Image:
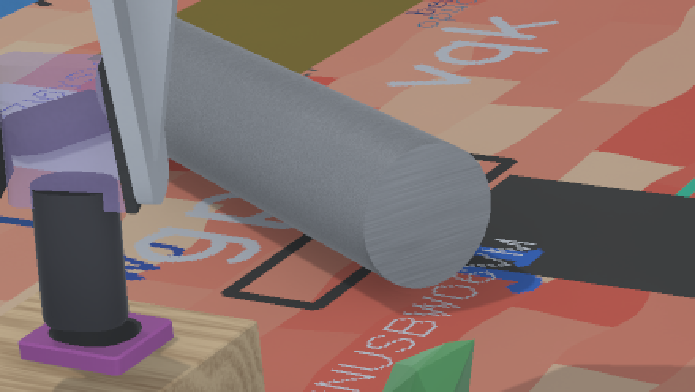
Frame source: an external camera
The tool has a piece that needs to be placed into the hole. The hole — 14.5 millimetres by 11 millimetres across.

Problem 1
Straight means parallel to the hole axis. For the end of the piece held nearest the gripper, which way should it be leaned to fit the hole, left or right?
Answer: left

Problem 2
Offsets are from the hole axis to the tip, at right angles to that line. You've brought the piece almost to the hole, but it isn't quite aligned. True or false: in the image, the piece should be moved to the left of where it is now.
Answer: False

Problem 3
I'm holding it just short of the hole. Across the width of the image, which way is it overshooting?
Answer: To the left.

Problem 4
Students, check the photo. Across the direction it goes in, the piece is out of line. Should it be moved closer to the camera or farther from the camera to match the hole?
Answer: Farther

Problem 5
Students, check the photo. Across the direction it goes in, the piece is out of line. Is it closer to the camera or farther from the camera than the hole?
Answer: Closer

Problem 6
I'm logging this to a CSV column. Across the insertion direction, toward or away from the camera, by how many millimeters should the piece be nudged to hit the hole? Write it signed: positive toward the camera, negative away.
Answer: -1.5

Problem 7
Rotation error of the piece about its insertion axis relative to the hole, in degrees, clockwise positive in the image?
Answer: -18

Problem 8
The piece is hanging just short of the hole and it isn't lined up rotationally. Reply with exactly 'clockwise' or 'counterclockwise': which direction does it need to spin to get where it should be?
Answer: clockwise
